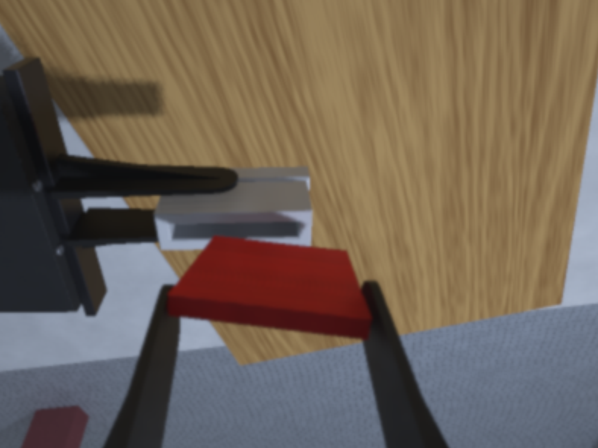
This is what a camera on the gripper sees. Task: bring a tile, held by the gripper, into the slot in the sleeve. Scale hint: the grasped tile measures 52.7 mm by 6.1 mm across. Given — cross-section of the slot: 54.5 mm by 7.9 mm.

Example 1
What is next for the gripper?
Swing the tile's tail end 5.6 degrees right and 20.7 degrees farther from the camera, pivoting on its leading end. Twist it 5.6 degrees counterclockwise, as seen from its tail end. Move the tile 18.4 mm left and 0.8 mm farther from the camera. Then guide it straight in.
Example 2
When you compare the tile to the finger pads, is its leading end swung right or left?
Right
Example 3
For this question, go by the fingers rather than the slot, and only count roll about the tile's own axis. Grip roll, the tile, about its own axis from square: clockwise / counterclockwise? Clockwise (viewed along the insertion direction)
Clockwise
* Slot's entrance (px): [234, 231]
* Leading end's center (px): [279, 249]
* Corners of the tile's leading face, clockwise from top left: [214, 235], [346, 250], [344, 264], [213, 249]
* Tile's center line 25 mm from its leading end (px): [275, 270]
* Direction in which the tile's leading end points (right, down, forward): [0.08, -0.24, 0.97]
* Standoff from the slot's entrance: 13.9 mm
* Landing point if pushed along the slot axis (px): [277, 230]
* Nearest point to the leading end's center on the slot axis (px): [232, 251]
